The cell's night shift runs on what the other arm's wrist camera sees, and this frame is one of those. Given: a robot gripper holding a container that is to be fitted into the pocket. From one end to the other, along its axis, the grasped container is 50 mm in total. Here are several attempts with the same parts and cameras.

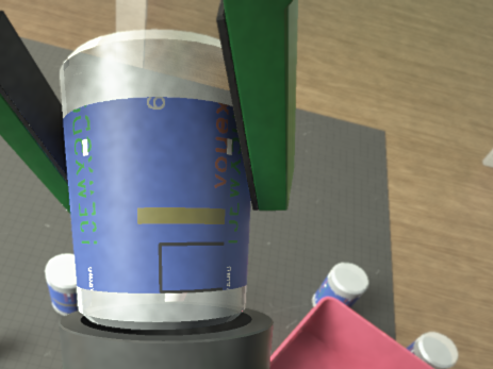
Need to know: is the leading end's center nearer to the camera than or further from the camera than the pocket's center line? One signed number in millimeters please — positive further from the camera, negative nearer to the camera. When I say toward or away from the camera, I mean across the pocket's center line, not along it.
-2.5
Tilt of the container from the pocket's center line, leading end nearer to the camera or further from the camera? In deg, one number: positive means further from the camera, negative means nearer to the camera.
-0.1
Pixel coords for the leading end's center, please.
(162, 314)
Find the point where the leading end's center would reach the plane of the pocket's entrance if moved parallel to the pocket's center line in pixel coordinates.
(162, 318)
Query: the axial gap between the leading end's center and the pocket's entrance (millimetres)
1.0 mm

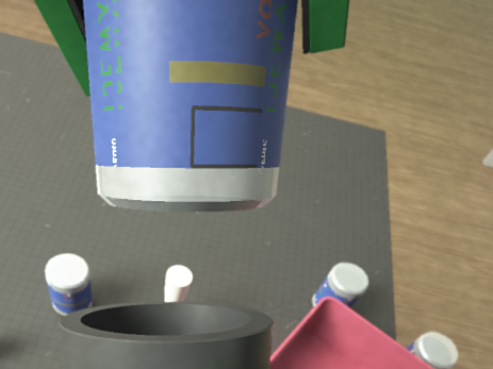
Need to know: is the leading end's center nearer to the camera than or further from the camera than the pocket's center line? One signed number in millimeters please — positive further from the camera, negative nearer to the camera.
-0.1
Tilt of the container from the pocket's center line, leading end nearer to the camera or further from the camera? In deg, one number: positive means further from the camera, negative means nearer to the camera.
9.5
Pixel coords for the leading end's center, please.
(186, 202)
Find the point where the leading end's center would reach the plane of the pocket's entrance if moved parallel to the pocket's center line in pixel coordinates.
(185, 316)
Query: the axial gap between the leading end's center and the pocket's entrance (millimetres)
26.6 mm

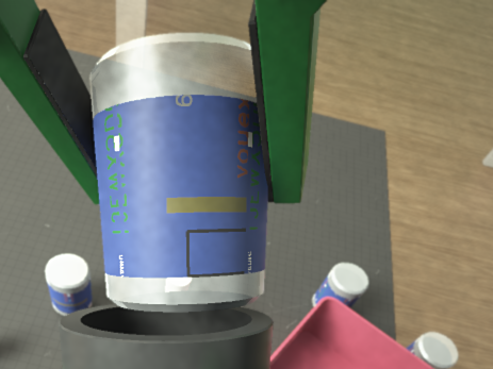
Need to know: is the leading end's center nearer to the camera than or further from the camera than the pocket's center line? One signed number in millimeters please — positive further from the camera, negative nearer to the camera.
5.2
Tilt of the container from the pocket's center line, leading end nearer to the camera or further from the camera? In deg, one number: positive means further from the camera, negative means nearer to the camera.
0.3
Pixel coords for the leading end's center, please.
(185, 299)
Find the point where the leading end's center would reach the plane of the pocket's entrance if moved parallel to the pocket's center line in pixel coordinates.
(185, 313)
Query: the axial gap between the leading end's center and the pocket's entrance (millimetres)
3.5 mm

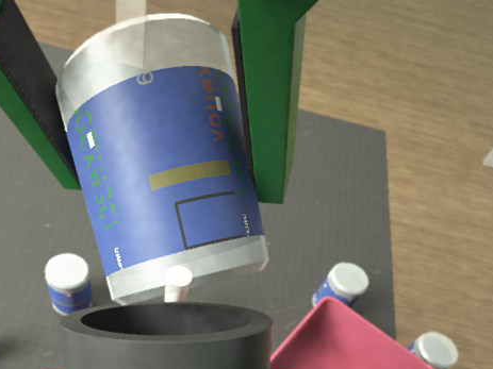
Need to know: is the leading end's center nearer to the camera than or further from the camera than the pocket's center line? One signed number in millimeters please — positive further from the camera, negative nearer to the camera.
3.1
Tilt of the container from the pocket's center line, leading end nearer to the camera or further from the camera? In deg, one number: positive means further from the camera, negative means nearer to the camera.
-6.9
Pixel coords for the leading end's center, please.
(191, 288)
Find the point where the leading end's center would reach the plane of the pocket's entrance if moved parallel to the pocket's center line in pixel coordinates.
(191, 314)
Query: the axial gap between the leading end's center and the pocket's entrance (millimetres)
6.7 mm

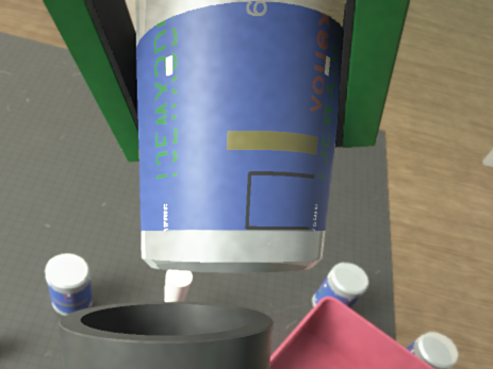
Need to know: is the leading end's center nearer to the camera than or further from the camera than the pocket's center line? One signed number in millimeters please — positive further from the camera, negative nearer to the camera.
-4.9
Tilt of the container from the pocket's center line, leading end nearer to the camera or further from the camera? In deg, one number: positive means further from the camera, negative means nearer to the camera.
0.0
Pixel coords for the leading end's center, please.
(229, 266)
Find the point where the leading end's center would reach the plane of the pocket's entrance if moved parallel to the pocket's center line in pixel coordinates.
(227, 320)
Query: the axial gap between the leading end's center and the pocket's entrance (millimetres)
12.7 mm

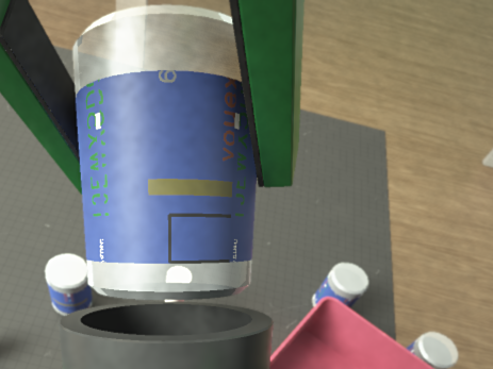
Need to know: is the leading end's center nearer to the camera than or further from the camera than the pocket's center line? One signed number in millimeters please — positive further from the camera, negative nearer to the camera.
2.4
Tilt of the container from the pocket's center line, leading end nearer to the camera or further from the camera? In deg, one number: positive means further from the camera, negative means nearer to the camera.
0.0
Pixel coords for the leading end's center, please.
(169, 289)
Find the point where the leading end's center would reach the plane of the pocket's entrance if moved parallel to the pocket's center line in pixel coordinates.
(169, 314)
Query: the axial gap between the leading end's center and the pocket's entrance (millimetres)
6.4 mm

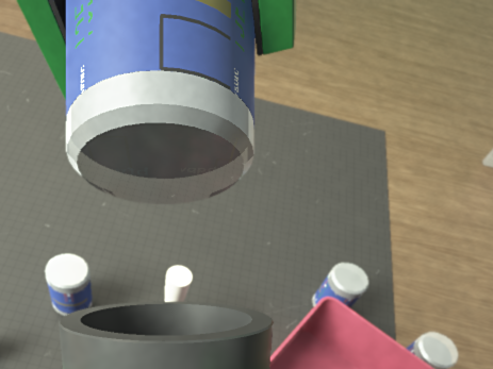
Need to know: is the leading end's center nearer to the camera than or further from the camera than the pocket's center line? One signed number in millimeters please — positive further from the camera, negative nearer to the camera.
-3.2
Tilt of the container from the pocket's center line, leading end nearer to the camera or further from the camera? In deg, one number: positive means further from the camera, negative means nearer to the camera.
-17.7
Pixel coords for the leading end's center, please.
(160, 171)
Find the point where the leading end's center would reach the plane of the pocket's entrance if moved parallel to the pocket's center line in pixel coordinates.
(162, 319)
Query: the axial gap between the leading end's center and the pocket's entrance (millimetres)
32.6 mm

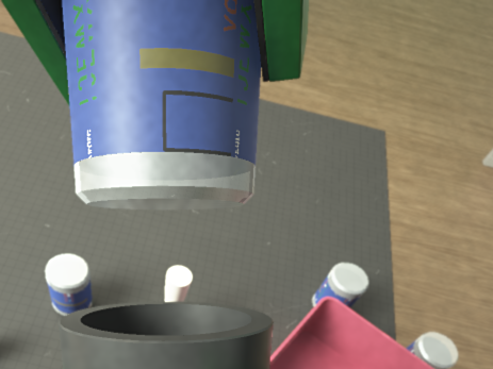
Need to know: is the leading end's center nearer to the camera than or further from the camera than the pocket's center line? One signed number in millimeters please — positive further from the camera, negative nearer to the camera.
0.0
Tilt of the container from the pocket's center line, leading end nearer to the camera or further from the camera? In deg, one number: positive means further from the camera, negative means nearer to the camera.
0.0
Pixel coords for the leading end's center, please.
(165, 205)
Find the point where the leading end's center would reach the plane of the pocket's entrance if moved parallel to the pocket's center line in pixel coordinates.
(166, 316)
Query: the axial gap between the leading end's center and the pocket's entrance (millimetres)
26.0 mm
